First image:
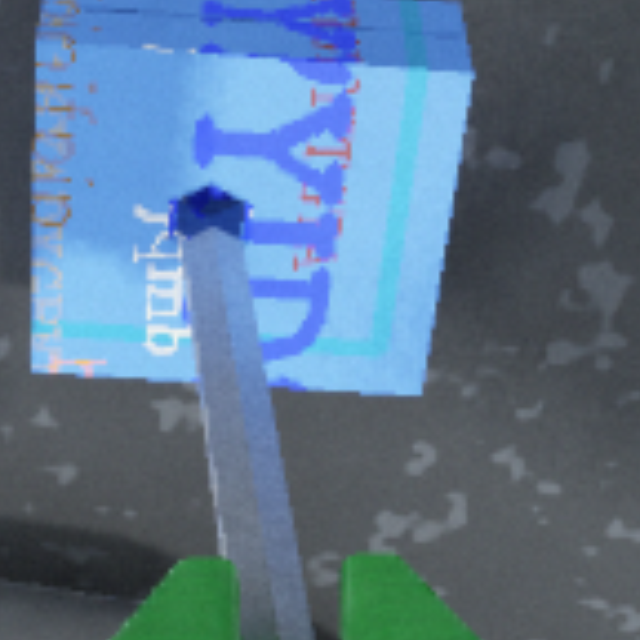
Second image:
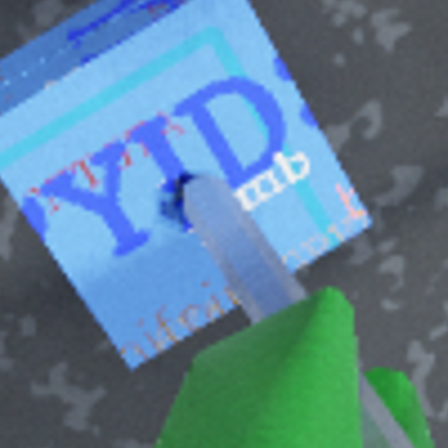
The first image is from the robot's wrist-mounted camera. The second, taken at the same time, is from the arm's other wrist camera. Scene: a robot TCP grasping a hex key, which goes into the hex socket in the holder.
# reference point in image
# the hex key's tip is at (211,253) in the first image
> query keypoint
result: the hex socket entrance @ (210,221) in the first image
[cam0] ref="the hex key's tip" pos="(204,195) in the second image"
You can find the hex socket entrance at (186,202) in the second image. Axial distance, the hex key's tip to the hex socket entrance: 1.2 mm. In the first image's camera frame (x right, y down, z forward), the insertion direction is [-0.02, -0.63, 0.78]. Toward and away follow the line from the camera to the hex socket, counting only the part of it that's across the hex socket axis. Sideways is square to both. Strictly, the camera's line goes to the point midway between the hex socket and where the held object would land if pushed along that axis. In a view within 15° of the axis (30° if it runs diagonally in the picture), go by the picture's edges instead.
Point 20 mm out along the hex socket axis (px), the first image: (205,402)
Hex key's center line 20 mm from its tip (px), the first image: (242,447)
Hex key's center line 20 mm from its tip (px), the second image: (260,280)
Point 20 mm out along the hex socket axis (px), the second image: (245,310)
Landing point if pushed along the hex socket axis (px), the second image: (201,189)
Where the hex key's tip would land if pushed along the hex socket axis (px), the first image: (211,243)
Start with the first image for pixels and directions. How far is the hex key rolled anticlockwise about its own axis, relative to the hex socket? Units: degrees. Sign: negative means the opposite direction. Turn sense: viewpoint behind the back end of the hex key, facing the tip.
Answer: 3
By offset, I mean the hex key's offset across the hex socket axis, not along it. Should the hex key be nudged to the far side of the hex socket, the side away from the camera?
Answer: No
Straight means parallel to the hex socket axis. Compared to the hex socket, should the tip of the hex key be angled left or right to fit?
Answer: Right.
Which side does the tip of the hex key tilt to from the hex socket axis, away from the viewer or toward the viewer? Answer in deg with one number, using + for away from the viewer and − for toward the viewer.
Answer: -2
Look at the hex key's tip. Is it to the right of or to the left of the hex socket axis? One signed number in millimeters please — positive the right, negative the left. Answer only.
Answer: 0.2
